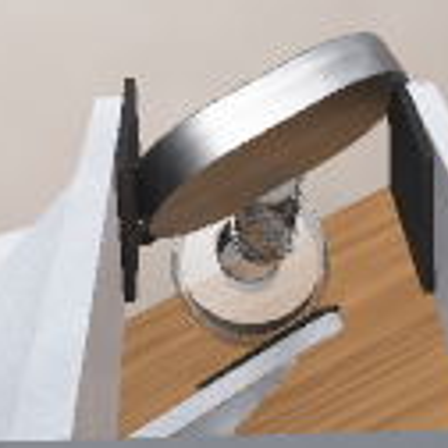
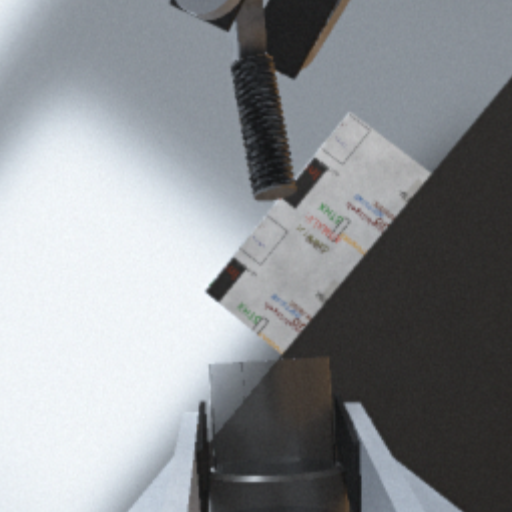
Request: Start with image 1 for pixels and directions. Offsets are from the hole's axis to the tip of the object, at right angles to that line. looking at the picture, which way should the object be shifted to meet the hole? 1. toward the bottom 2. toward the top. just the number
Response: 2
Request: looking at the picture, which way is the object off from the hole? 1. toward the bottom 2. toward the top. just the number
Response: 1
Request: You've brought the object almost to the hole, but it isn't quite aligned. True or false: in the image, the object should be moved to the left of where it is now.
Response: True
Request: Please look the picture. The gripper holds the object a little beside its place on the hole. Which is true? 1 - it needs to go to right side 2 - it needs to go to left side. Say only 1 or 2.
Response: 2
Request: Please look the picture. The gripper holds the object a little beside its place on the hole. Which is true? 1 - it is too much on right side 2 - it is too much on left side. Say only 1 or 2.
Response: 1
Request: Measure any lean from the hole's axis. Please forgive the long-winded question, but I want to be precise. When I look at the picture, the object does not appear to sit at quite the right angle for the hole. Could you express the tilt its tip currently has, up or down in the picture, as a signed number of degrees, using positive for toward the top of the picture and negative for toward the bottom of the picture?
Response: -7°
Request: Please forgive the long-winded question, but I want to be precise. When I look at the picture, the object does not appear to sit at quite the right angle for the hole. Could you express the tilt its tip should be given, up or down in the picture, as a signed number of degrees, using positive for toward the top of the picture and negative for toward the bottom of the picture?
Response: +7°
